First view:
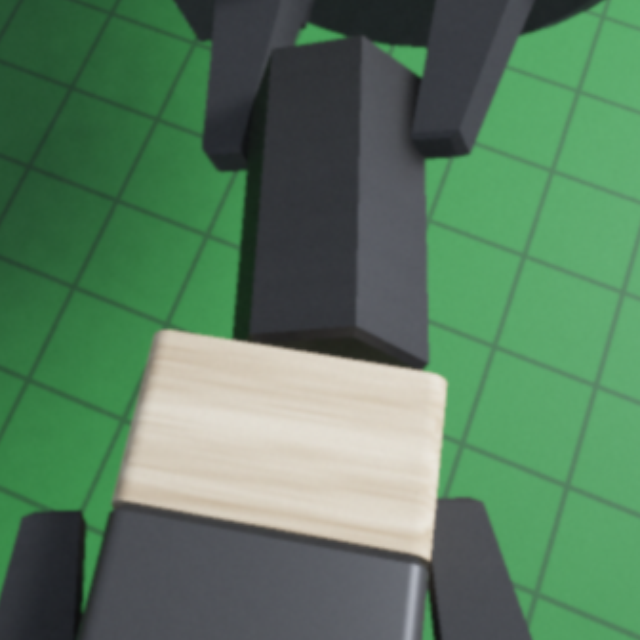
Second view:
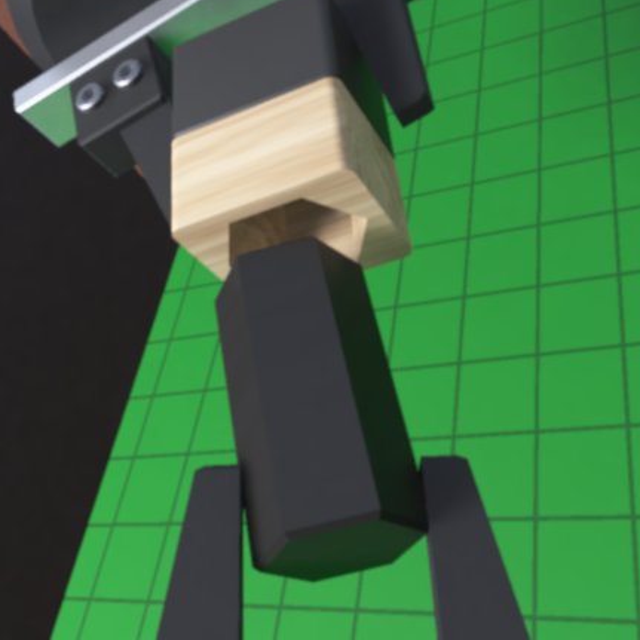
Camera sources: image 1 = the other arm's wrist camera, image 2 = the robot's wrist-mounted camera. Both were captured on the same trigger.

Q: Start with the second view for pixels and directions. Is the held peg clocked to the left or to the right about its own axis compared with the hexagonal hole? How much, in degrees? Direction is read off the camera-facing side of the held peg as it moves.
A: 17 degrees right

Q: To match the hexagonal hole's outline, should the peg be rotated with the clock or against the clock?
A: against

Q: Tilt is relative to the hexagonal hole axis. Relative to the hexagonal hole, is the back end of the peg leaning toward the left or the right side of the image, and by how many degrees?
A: Toward the right side, 6 degrees

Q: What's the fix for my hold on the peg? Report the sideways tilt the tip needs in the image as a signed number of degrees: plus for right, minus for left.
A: 6°

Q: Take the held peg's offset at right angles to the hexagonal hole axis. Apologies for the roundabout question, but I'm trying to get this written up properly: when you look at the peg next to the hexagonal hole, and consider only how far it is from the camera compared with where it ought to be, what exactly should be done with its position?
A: Move it closer to the camera

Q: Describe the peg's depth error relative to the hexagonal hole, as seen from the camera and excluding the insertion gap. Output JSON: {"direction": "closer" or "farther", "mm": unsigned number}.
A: {"direction": "farther", "mm": 2}

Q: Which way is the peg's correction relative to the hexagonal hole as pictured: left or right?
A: Right

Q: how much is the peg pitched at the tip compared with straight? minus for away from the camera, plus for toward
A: -3°

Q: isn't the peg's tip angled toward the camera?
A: no
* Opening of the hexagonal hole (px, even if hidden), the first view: [295, 405]
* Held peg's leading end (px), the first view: [325, 377]
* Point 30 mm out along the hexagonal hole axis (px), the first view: [336, 163]
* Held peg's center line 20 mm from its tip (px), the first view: [331, 213]
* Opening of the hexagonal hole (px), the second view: [295, 243]
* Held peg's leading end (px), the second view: [286, 278]
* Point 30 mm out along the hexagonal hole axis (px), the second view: [315, 448]
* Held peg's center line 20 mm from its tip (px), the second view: [313, 407]
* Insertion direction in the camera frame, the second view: [-0.07, -0.80, 0.59]
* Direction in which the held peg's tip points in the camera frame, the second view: [-0.17, -0.76, 0.63]
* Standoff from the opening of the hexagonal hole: 4 mm
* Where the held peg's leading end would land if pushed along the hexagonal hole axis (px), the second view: [284, 253]
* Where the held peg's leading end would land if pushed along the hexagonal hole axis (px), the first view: [319, 415]
